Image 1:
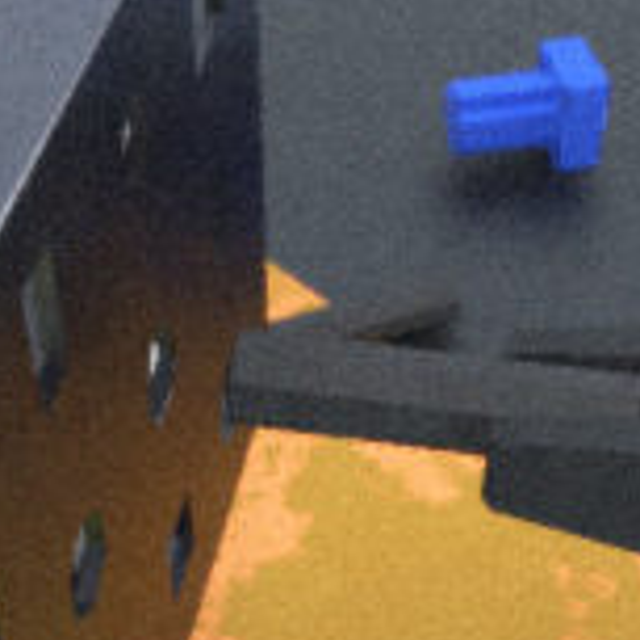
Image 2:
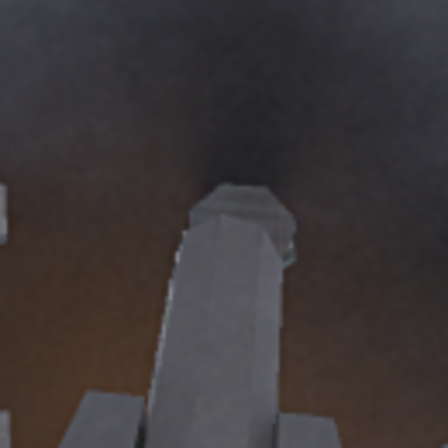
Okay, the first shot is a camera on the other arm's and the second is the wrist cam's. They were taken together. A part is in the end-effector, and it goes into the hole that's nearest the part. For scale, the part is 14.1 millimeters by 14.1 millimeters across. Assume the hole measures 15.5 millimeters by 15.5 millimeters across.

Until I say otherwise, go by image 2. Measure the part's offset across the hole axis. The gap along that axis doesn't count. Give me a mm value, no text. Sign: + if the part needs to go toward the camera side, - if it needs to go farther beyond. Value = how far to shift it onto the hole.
-2.1

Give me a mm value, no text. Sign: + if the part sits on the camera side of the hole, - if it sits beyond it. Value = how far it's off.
2.1

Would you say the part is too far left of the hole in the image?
Yes

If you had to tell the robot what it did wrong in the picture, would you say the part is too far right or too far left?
I'd say it's too far left.
